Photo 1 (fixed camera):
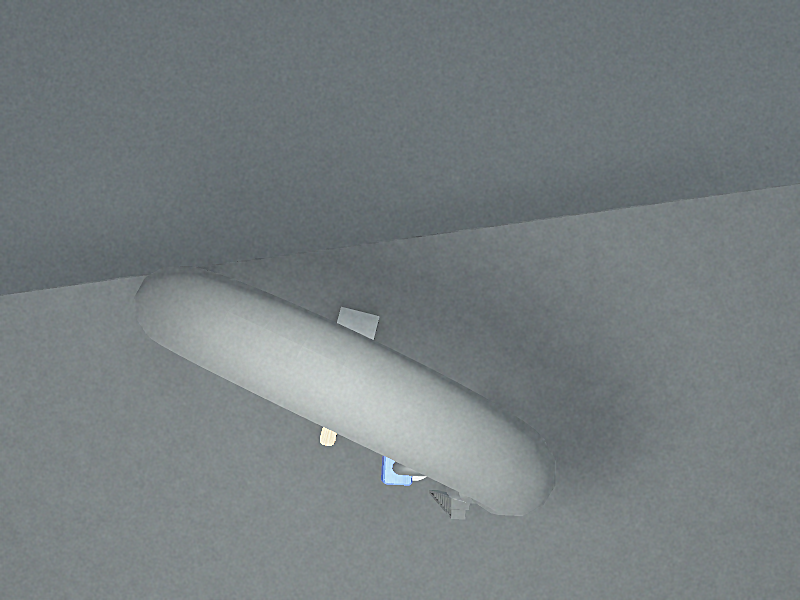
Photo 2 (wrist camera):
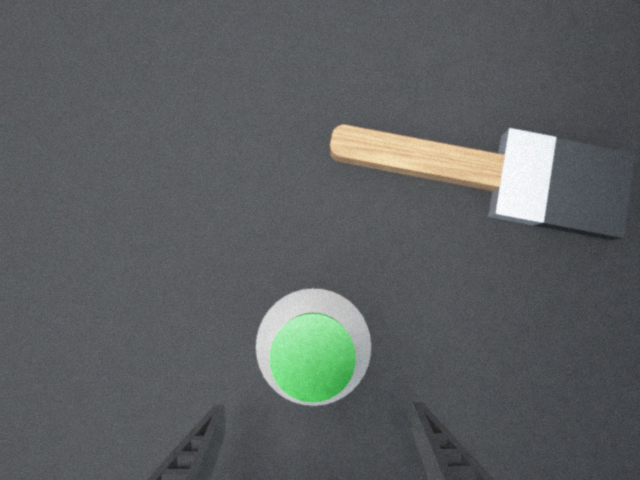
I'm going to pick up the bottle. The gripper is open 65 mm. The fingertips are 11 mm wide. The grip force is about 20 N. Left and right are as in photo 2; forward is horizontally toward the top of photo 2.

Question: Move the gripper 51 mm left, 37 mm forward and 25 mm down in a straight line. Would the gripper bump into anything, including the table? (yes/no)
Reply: yes
